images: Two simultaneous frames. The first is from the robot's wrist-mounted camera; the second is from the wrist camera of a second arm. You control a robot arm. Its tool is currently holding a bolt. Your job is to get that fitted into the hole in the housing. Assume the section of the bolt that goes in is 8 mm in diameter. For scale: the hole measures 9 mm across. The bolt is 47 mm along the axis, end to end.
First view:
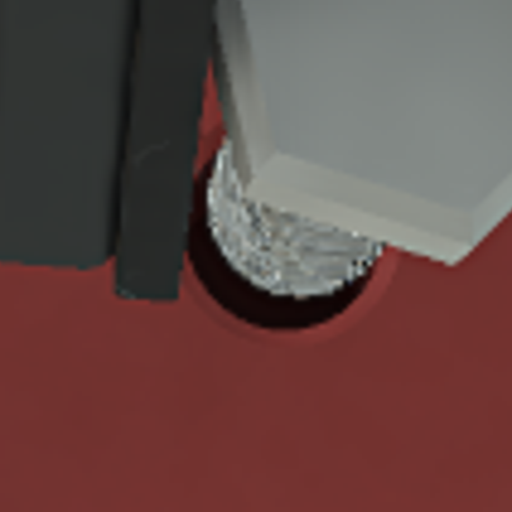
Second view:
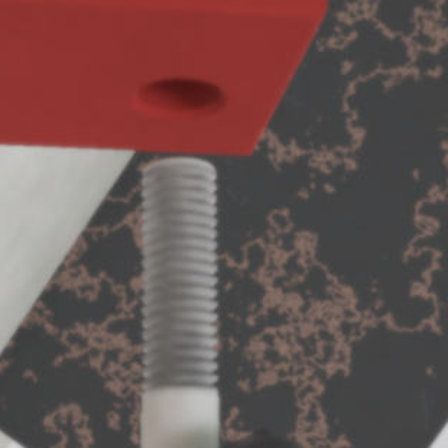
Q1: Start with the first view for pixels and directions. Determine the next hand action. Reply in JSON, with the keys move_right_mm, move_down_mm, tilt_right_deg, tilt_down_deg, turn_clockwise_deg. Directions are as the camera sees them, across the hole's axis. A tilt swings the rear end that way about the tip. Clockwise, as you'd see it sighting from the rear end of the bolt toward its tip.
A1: {"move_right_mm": 0.0, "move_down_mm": -0.1, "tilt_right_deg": 0, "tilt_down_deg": 0, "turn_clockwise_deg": 0}
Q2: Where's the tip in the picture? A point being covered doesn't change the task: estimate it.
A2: [297, 204]
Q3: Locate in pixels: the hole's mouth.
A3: [285, 226]
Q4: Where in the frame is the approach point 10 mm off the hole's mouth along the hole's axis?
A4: [302, 196]
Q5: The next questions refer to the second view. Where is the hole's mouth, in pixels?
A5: [178, 100]
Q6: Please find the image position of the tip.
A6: [178, 169]
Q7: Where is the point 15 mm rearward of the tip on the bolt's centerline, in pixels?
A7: [179, 307]
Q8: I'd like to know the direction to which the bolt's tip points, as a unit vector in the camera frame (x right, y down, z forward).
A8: [0.00, -0.98, 0.19]
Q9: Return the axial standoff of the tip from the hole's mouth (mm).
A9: 7.9 mm
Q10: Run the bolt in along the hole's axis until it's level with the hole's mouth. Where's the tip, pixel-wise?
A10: [178, 100]
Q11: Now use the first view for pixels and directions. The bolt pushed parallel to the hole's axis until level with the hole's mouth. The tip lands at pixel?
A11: [284, 227]
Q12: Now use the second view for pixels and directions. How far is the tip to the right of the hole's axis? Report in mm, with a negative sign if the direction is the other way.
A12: 0.0
